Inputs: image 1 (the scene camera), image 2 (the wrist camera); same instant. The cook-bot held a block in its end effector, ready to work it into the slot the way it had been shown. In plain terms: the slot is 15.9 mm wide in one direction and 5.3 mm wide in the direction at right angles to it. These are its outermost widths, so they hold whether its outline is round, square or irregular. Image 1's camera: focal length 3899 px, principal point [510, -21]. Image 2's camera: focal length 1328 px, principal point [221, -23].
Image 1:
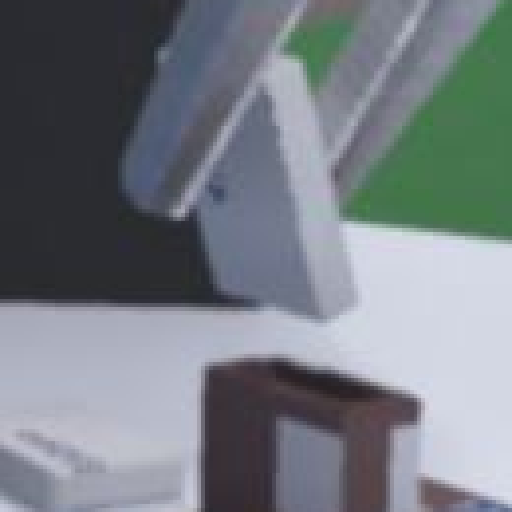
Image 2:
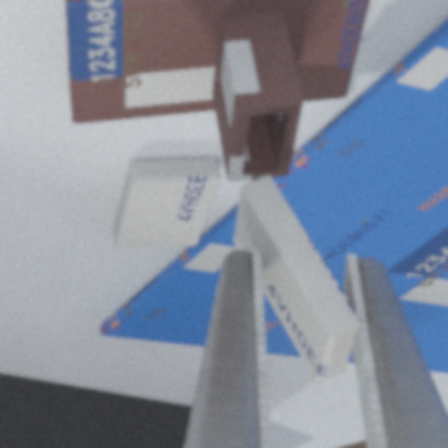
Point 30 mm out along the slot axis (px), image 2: [306, 351]
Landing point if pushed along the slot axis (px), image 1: [286, 360]
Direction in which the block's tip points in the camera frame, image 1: [0.20, 0.91, 0.36]
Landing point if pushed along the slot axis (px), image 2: [242, 171]

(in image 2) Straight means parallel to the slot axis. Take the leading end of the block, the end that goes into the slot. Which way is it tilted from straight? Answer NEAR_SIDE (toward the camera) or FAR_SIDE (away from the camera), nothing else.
NEAR_SIDE
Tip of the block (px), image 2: [249, 205]
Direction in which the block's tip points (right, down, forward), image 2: [-0.47, -0.70, 0.53]

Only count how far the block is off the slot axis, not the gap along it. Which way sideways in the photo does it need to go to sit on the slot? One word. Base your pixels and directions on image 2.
right

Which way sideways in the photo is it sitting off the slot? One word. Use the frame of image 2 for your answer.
left

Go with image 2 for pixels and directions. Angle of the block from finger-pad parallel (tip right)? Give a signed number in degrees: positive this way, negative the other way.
-30
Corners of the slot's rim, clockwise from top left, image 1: [231, 365], [278, 357], [393, 394], [346, 402]
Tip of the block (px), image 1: [289, 300]
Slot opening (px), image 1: [311, 379]
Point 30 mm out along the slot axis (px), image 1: [323, 43]

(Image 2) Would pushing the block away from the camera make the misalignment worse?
Yes

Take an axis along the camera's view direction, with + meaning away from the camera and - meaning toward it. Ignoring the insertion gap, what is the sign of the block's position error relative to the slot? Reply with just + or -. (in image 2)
+
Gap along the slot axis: 5.5 mm

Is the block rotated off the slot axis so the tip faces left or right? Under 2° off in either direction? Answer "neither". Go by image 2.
Left
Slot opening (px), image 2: [264, 145]
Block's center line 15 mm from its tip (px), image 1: [251, 150]
